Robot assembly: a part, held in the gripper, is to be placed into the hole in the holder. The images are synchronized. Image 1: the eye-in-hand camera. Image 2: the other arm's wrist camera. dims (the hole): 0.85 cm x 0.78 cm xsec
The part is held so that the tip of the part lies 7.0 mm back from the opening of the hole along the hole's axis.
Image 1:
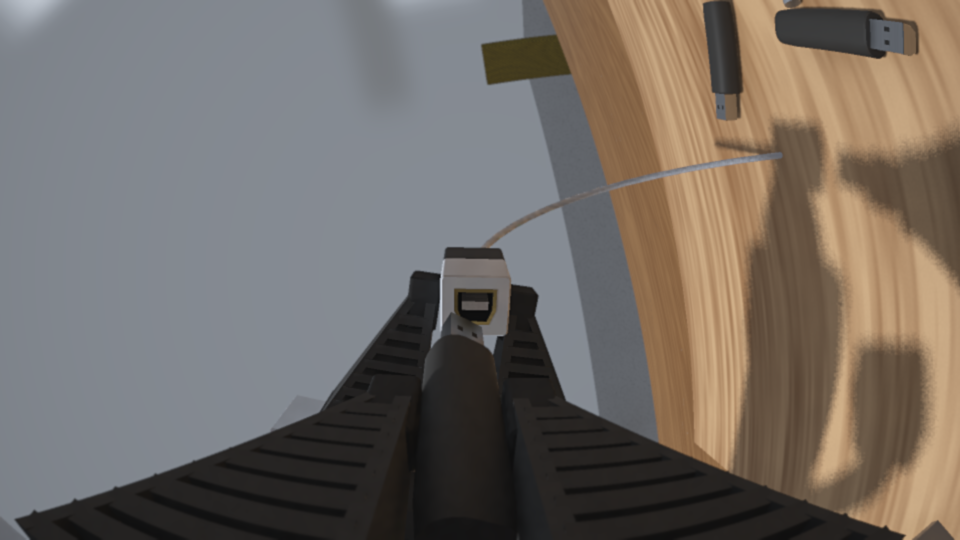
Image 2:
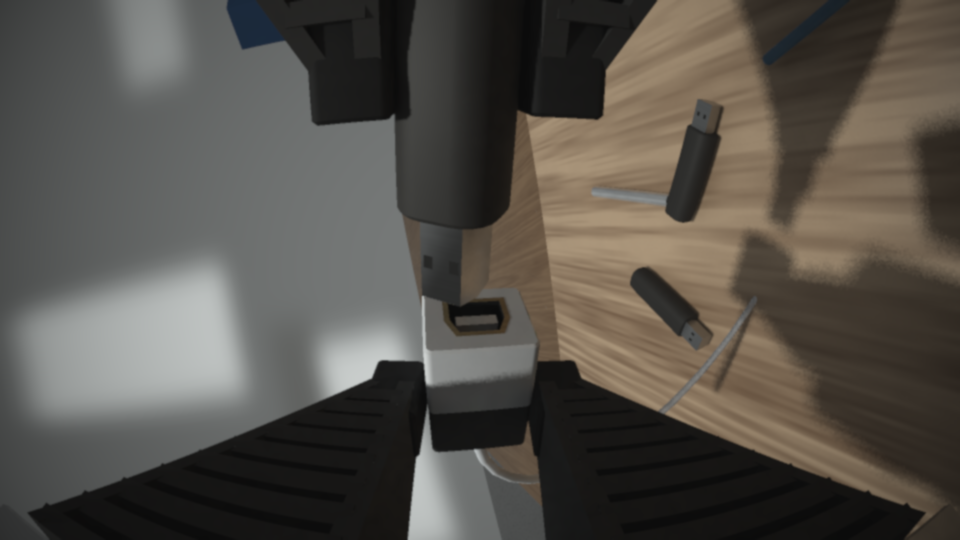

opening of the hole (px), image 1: (475, 307)
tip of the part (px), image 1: (458, 331)
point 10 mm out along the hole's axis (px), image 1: (476, 326)
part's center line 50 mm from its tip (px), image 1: (465, 522)
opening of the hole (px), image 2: (476, 315)
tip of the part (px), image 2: (452, 288)
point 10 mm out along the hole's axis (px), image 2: (478, 258)
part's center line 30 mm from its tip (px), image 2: (458, 59)
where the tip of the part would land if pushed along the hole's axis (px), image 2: (452, 328)
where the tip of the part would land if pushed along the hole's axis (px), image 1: (458, 317)
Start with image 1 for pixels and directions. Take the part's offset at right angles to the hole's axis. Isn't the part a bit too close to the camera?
No
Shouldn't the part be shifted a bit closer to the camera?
Yes
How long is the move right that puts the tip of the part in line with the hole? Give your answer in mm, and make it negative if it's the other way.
4.0
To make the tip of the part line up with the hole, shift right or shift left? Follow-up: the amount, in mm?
right, 4.0 mm
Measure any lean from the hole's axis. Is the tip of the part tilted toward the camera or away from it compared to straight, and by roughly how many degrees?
Toward the camera, 2°
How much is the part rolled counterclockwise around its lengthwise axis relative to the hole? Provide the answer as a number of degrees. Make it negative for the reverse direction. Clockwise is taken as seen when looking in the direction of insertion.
-29
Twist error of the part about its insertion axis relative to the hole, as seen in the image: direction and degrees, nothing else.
clockwise 29°
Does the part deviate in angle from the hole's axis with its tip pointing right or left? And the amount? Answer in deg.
left, 1 deg
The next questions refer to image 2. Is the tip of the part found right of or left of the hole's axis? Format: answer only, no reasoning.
left
